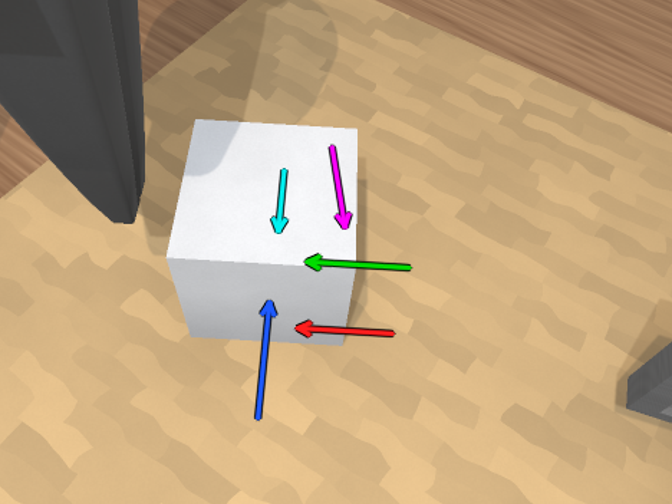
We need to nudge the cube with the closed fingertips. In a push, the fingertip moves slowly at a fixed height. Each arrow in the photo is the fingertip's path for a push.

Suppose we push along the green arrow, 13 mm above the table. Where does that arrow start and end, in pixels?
From [409, 267] to [307, 261]

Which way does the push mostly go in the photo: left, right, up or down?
left

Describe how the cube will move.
It slides along with almost no turn.
